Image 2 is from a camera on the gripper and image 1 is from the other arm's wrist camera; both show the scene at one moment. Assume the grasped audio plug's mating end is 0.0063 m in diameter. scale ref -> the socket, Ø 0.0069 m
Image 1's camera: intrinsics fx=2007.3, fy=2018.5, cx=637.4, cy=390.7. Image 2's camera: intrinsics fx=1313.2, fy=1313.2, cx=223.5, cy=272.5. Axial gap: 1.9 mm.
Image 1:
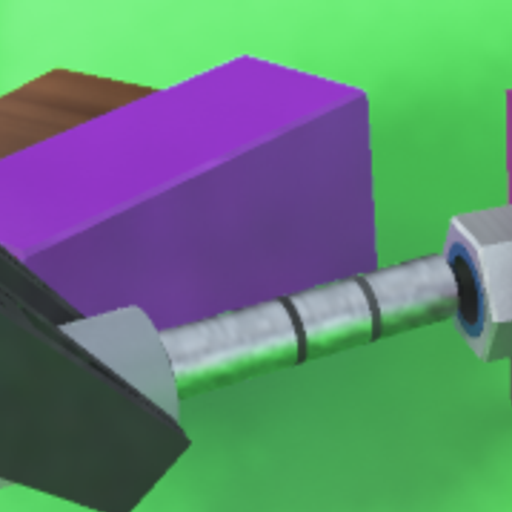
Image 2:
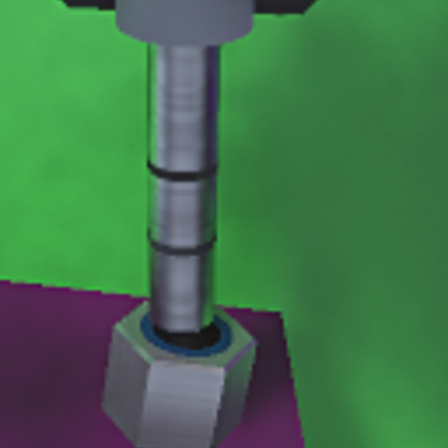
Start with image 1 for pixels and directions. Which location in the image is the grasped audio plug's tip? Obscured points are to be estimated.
(450, 283)
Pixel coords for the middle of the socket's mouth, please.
(465, 290)
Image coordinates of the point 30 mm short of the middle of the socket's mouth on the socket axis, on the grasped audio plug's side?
(155, 356)
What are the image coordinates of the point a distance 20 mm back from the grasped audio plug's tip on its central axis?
(256, 340)
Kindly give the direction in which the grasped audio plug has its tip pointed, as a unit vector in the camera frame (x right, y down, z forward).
[0.83, -0.28, 0.49]
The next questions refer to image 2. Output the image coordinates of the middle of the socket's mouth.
(186, 330)
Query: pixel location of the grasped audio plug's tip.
(181, 322)
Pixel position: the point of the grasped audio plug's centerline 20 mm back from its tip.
(183, 131)
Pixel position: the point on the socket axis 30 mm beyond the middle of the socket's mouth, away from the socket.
(238, 42)
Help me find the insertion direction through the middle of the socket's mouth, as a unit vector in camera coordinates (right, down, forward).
[-0.17, 0.86, 0.48]
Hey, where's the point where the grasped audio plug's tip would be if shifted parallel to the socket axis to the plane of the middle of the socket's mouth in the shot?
(178, 338)
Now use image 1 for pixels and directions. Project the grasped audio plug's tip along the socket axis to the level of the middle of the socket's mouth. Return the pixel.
(468, 279)
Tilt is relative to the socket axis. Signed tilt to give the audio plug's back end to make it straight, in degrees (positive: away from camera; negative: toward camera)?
+6.9°
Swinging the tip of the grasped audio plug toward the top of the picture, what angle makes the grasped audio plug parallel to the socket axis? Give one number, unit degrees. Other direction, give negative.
-4.1
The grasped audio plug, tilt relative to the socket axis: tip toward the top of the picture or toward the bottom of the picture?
Up
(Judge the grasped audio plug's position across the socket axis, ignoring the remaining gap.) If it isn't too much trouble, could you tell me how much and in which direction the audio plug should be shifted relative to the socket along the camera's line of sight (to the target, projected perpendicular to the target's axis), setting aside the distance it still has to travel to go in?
2 mm away from the camera
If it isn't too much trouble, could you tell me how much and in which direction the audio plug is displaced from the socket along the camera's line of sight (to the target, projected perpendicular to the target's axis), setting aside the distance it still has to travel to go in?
2 mm toward the camera
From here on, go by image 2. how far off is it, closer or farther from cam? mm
closer, 2 mm
